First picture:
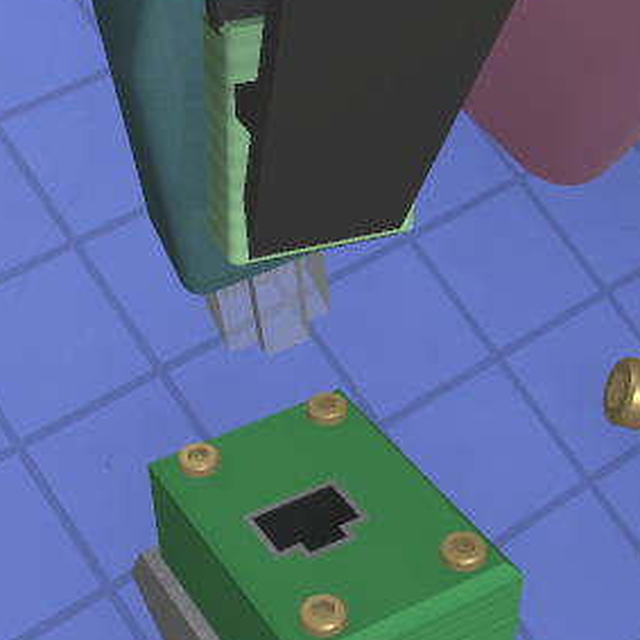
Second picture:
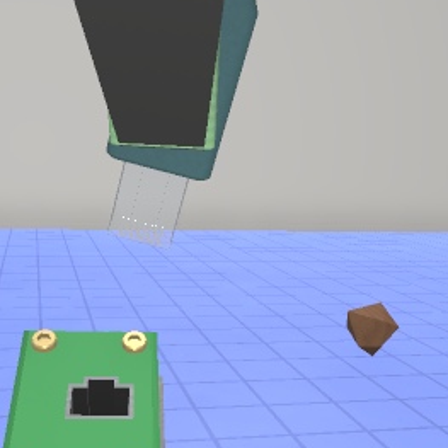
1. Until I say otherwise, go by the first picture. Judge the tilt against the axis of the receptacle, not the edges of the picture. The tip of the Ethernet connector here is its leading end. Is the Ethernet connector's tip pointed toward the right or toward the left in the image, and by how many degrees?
Toward the right, 3°
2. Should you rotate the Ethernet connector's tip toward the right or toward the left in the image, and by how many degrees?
Toward the left, 3°
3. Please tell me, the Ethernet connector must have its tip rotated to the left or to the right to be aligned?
To the left.
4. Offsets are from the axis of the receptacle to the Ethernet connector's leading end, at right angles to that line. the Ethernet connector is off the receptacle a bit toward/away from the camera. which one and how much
toward, 9 mm
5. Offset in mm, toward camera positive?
9 mm
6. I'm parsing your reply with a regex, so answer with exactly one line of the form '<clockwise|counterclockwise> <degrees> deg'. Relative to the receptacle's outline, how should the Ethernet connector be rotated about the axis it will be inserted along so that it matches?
counterclockwise 8 deg
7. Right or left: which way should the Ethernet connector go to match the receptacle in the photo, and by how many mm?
Right, 3 mm
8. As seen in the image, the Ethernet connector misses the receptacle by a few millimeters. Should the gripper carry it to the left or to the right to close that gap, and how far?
To the right, 3 mm
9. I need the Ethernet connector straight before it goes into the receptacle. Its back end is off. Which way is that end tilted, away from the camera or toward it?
Toward the camera.
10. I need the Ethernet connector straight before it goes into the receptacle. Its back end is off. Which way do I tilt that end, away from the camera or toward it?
Away from the camera.
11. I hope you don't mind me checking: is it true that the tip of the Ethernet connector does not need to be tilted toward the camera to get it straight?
No
